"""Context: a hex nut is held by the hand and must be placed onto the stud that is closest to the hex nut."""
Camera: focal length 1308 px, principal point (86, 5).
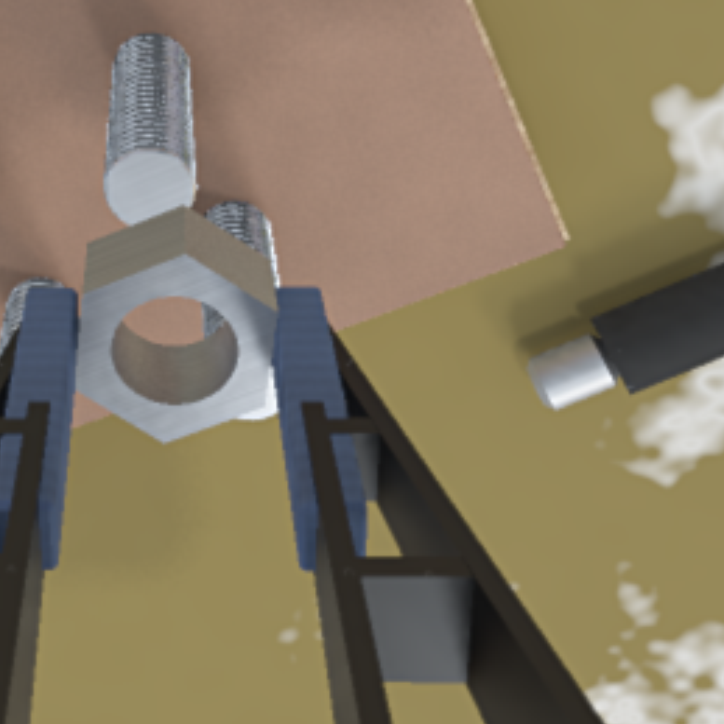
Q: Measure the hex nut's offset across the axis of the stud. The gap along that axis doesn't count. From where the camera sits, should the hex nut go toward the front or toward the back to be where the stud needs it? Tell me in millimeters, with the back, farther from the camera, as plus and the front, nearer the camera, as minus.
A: +2.0 mm
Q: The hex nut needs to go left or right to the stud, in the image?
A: Left
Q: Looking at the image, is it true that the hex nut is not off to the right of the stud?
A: No
